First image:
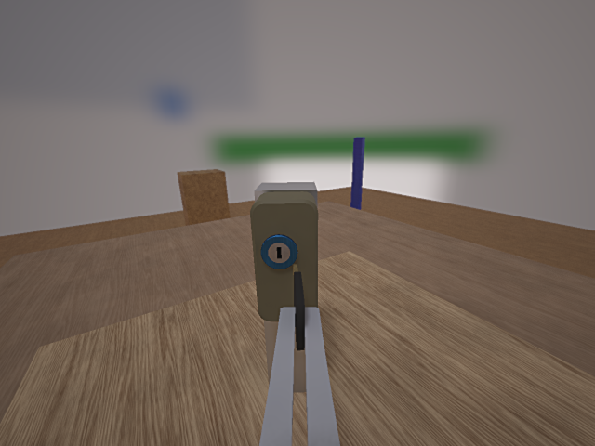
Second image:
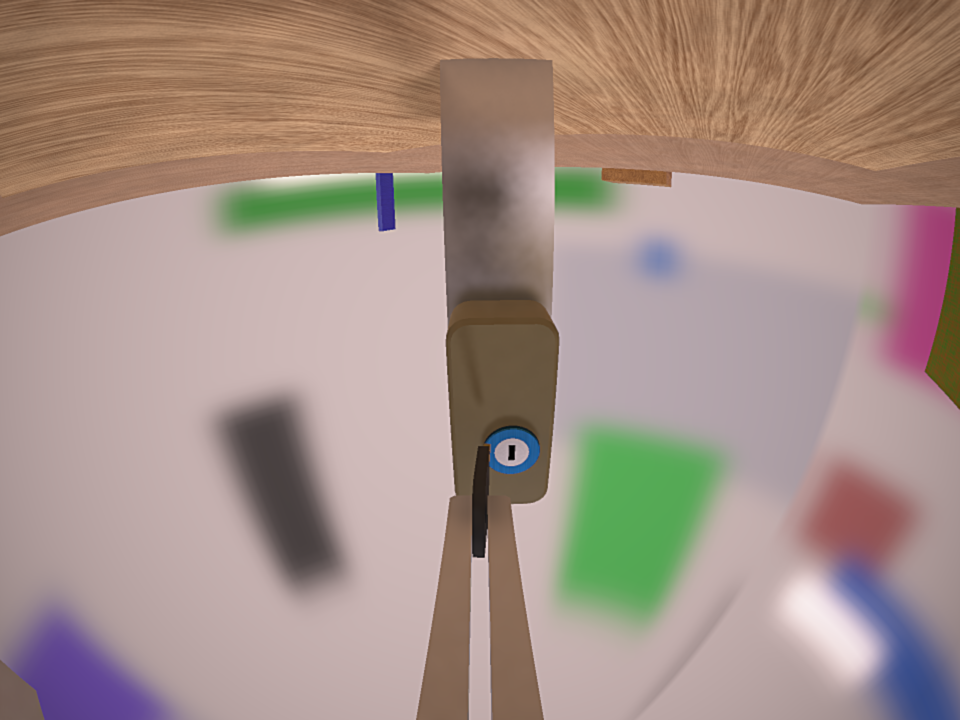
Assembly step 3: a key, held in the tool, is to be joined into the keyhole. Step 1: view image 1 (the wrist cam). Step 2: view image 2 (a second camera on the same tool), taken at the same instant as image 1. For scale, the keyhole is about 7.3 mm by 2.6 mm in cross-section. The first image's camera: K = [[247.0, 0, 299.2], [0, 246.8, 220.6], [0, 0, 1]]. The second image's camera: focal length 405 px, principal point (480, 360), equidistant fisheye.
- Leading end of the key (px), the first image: (295, 266)
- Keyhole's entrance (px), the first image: (279, 253)
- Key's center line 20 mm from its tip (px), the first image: (297, 289)
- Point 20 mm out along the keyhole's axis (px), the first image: (275, 270)
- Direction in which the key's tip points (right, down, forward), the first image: [-0.07, -0.41, 0.91]
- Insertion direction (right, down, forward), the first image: [0.00, -0.31, 0.95]
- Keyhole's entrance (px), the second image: (511, 452)
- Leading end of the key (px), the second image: (487, 446)
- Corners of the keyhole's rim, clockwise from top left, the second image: (508, 444), (515, 444), (514, 460), (508, 460)
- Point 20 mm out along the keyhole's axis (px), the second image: (515, 487)
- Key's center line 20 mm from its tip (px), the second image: (484, 476)
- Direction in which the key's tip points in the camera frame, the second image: [0.07, -0.28, 0.96]
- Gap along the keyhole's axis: 4.5 mm
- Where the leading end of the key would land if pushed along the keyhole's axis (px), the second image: (487, 439)
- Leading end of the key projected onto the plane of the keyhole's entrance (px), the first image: (295, 262)
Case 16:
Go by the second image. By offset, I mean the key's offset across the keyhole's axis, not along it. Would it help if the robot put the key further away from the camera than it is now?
Yes
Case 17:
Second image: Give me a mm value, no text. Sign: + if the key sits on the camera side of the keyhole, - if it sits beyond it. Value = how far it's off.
7.0
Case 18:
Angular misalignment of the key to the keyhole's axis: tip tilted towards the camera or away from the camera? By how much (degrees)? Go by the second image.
7° away
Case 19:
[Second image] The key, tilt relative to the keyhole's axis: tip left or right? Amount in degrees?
3° right
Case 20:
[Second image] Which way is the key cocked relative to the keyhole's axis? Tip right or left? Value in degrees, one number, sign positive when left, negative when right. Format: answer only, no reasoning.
-3
